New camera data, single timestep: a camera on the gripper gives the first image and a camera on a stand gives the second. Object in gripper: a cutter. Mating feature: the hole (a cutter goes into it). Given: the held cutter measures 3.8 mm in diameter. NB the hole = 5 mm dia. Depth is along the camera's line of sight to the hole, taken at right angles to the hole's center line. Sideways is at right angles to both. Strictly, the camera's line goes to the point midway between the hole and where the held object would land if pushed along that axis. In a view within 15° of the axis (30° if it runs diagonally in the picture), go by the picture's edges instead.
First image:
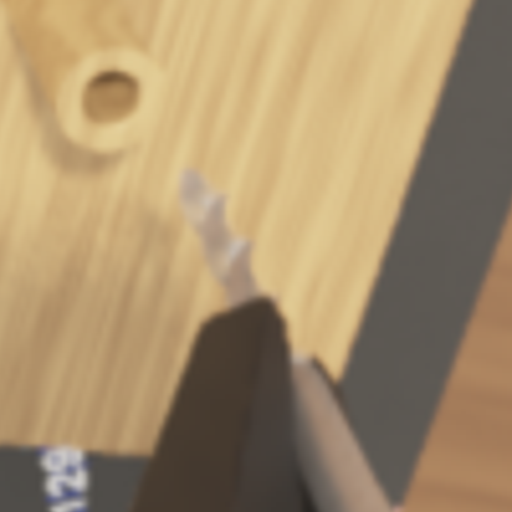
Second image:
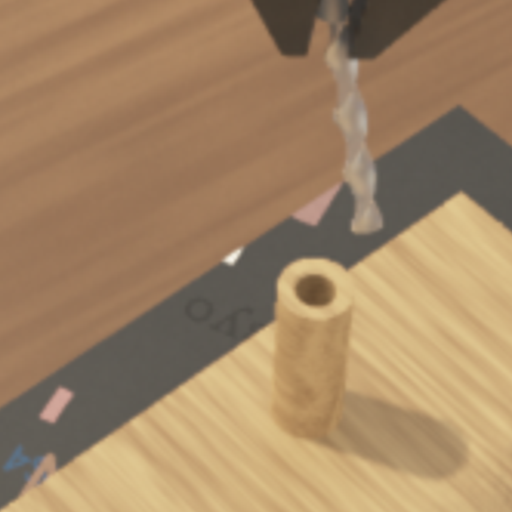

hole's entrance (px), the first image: [112, 100]
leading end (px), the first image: [197, 185]
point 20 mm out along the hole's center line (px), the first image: [177, 224]
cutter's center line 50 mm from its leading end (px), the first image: [347, 497]
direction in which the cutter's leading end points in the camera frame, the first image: [-0.20, -0.28, 0.94]
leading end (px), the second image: [367, 227]
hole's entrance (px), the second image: [316, 288]
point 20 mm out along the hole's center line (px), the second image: [325, 174]
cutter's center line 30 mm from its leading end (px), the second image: [339, 46]
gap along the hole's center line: 8.9 mm
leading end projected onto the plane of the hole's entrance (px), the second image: [362, 276]
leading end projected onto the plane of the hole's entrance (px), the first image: [168, 132]

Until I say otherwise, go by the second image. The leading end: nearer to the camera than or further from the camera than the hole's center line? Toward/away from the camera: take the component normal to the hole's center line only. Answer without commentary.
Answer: further

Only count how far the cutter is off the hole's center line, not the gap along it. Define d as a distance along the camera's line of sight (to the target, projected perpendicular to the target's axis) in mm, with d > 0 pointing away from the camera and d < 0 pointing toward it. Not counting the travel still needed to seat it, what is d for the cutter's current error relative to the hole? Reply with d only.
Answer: 2.5

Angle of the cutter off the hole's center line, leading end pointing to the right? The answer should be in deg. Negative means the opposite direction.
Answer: 9.5

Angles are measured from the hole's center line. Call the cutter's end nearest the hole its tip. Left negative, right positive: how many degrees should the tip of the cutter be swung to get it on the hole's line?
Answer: -9.5°
